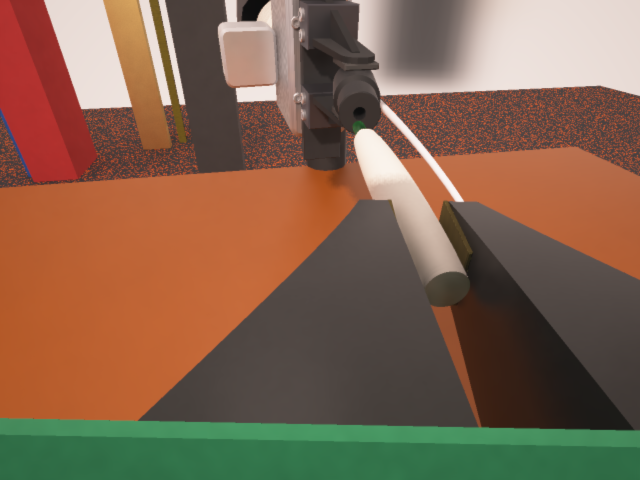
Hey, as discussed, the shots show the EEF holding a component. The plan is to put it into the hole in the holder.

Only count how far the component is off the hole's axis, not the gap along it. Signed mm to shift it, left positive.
-1.2 mm
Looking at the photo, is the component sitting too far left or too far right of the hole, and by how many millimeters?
Too far left, 1.2 mm
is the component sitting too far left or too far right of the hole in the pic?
too far left
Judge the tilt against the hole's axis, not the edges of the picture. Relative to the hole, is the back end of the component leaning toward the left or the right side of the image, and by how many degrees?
Toward the right side, 7 degrees
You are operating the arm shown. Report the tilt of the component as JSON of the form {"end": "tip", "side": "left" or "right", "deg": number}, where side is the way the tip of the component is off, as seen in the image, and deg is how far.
{"end": "tip", "side": "left", "deg": 7}
